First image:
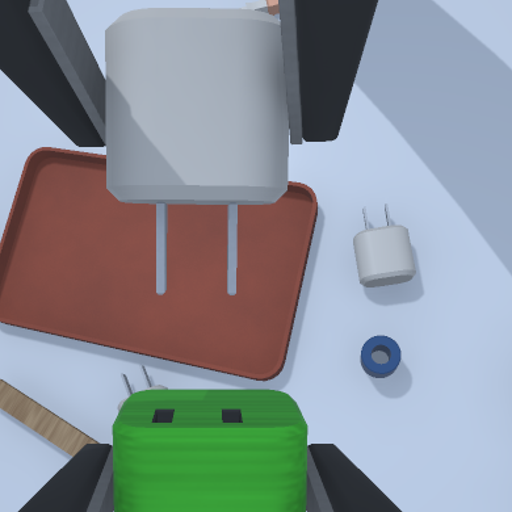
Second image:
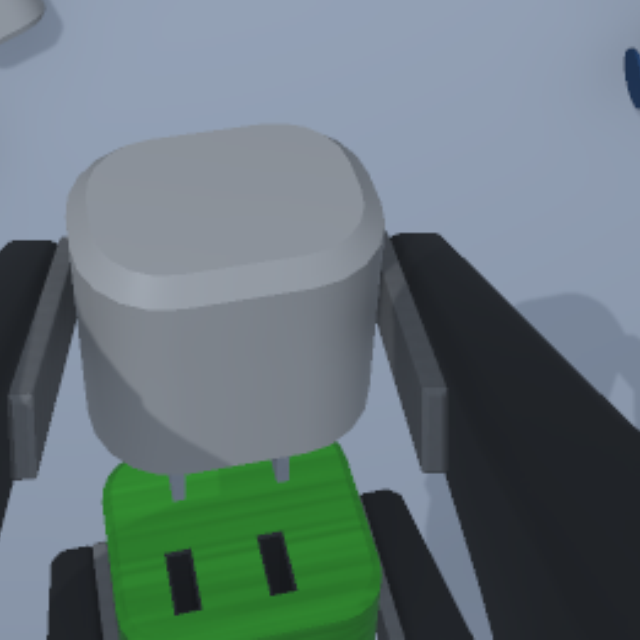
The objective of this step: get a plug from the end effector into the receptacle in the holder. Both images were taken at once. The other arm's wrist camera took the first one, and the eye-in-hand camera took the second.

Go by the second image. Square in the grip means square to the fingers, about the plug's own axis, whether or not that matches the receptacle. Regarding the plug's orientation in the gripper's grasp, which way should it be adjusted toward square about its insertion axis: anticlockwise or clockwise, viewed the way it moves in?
Clockwise

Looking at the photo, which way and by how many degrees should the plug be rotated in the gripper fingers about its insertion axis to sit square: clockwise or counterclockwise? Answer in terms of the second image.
clockwise, 10°

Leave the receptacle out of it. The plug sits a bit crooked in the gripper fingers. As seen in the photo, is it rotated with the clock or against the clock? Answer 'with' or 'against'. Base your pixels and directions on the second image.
against
